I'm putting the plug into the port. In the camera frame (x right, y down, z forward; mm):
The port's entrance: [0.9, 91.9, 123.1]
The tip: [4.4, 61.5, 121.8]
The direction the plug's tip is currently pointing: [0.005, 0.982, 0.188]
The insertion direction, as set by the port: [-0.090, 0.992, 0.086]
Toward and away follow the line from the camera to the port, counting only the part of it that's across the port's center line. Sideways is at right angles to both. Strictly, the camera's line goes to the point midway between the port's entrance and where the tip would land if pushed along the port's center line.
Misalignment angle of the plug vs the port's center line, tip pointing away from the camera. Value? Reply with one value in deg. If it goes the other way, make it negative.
+6
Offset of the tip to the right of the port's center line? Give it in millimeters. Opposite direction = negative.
+0.6
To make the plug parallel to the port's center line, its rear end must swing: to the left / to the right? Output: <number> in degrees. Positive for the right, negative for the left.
+5
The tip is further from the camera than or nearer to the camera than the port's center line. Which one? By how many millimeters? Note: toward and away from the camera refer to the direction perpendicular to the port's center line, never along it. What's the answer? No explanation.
further, 1.4 mm
